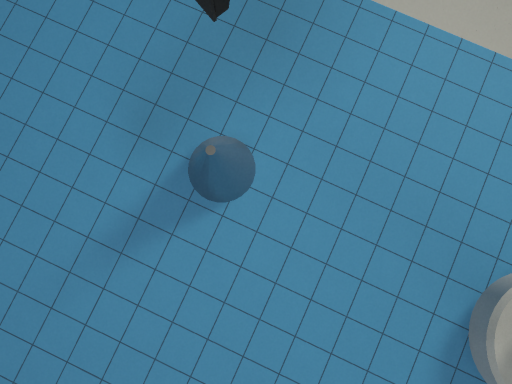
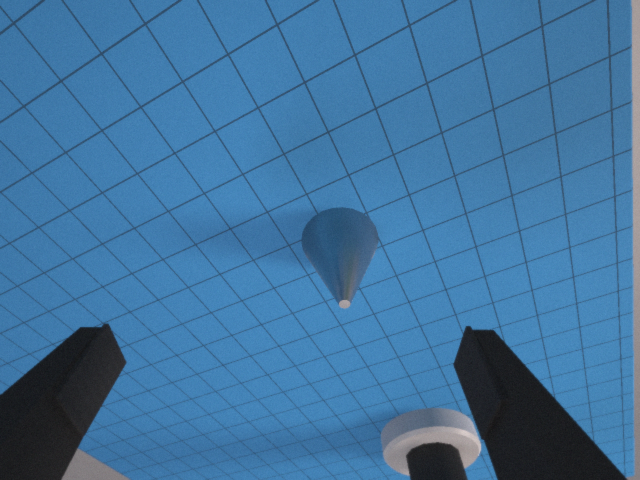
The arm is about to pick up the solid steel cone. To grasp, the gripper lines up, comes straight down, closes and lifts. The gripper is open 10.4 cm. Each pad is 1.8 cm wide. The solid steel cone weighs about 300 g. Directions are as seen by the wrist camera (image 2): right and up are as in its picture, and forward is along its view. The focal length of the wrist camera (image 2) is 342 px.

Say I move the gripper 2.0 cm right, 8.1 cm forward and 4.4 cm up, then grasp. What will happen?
The fingers miss it, and close on air.

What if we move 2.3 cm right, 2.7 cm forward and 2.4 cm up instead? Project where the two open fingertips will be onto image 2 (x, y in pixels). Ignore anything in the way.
(220, 259) and (490, 260)

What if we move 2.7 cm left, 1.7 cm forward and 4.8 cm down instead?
(69, 463) and (361, 465)

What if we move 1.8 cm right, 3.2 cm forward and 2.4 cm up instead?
(211, 258) and (472, 259)
